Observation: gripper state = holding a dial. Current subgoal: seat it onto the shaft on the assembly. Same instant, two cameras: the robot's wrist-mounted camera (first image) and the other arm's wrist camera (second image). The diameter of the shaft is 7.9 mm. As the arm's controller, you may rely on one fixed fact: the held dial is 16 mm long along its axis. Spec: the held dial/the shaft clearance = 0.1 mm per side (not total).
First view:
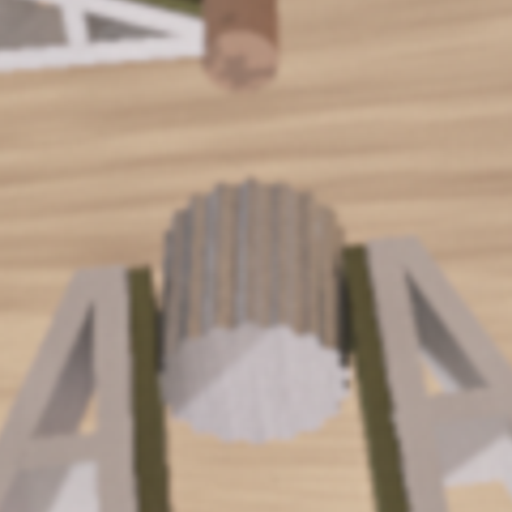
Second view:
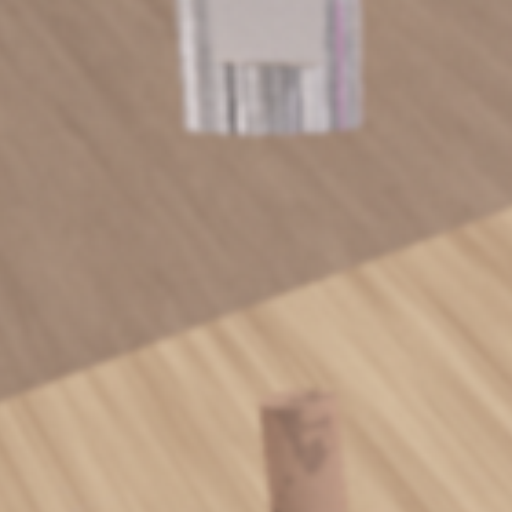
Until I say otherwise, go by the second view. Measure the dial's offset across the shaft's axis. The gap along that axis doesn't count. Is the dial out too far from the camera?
Yes
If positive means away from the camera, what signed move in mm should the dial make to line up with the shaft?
-1.5 mm
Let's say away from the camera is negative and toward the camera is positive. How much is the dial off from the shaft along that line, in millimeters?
-1.5 mm
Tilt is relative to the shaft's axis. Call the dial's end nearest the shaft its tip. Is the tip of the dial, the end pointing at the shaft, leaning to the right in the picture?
No
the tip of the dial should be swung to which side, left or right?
right
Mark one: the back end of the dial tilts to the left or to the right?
right
